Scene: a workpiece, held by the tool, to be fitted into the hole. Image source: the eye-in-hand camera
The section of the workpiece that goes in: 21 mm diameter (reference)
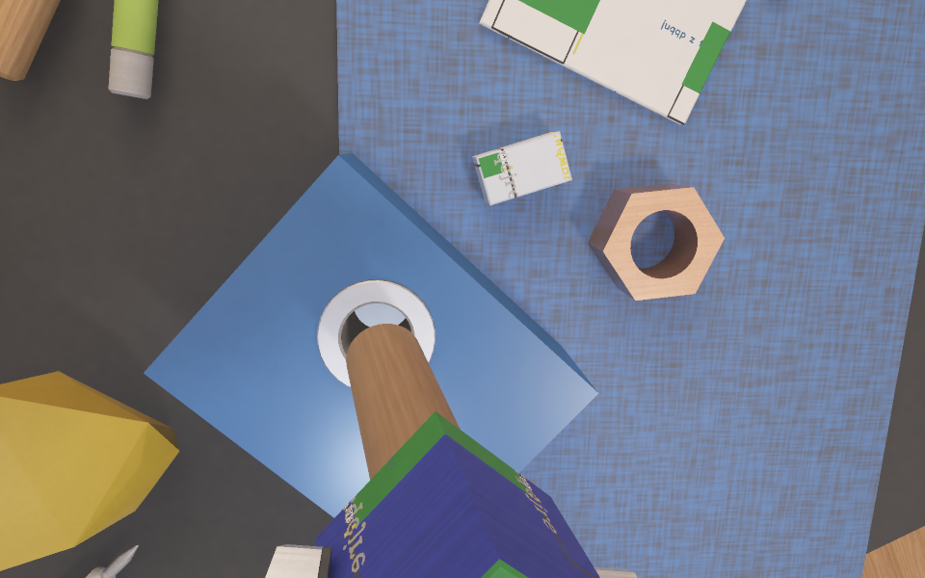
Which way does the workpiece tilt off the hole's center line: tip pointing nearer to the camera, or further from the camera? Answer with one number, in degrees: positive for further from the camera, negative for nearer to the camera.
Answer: -5
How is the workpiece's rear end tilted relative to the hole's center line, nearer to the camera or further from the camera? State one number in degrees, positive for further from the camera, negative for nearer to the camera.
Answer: 5
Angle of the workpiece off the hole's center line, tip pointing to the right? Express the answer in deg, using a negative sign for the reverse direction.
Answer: -10
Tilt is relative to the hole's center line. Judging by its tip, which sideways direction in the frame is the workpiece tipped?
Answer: Left
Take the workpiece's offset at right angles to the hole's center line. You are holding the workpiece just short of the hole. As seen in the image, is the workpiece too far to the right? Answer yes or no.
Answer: Yes
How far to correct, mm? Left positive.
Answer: 2.8 mm
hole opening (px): (376, 338)
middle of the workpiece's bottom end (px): (384, 358)
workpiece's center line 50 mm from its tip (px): (419, 461)
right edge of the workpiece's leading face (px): (421, 359)
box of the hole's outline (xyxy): [340, 304, 412, 371]
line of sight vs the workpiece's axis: 26°
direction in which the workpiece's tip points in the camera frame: [-0.25, -0.32, 0.91]
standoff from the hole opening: 17.1 mm
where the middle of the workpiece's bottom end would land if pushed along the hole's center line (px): (386, 340)
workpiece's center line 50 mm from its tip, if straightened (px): (377, 438)
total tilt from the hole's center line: 12°
